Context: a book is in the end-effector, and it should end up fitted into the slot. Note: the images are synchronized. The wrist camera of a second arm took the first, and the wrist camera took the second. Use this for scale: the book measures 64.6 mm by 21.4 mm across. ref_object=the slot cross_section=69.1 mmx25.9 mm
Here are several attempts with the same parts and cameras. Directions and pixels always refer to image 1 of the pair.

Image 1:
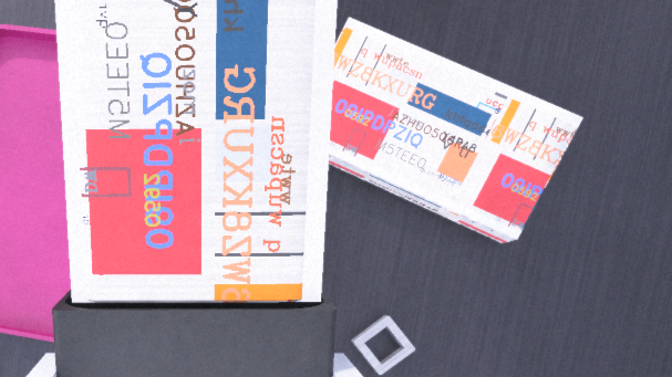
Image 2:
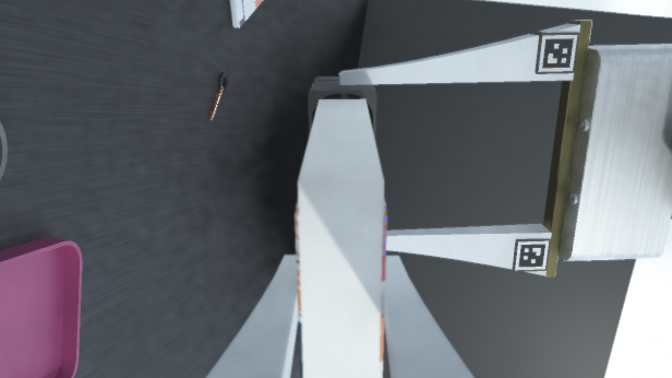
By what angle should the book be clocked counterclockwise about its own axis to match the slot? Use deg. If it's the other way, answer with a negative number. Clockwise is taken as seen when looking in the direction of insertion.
0
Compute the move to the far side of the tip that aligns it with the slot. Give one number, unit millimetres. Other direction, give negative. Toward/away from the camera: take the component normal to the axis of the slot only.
0.0
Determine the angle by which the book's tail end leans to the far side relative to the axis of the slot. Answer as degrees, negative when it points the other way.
0
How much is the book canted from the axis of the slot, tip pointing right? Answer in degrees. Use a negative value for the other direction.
0
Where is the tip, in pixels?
(193, 293)
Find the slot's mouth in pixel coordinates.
(193, 297)
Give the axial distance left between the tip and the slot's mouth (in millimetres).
1.0

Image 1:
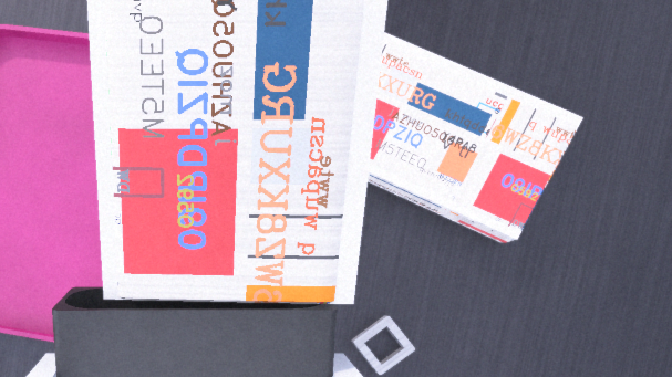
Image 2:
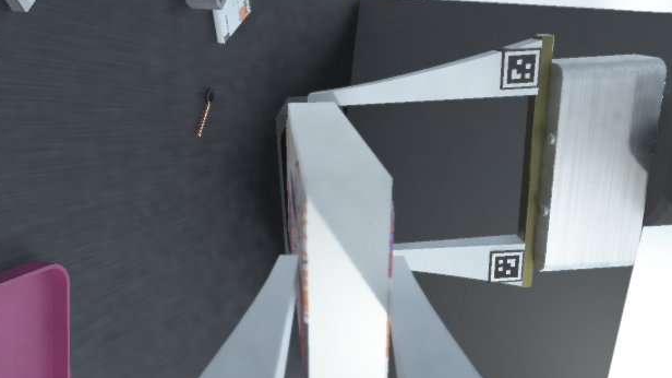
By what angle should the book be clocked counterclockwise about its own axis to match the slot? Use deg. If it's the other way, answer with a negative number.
3
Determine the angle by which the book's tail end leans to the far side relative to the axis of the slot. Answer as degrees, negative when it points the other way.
-7
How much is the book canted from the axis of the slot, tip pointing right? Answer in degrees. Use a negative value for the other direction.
-1
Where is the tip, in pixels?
(224, 288)
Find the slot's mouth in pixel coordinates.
(193, 297)
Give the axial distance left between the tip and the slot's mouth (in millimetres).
2.3

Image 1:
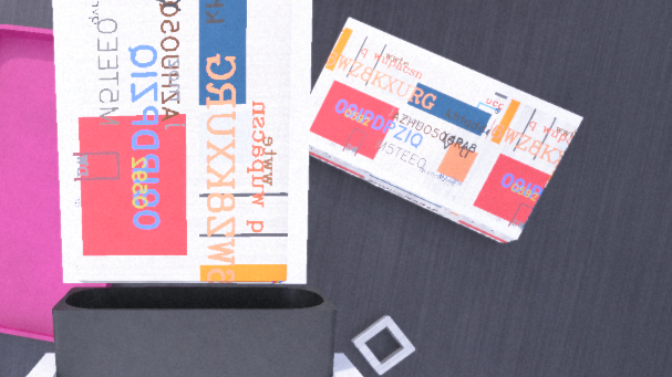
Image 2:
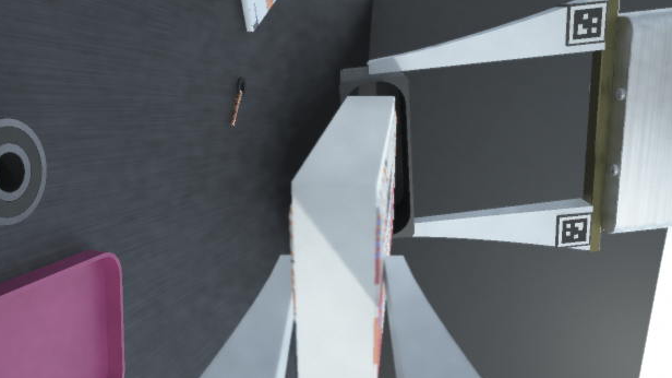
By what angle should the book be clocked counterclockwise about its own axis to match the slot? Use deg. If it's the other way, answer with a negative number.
5
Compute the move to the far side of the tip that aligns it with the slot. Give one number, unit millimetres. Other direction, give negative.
-4.3
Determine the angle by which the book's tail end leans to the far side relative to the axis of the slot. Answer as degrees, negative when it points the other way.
6
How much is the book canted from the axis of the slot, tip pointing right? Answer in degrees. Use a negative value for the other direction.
0
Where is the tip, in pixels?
(183, 279)
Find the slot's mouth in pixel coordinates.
(193, 297)
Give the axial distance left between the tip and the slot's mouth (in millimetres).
4.0
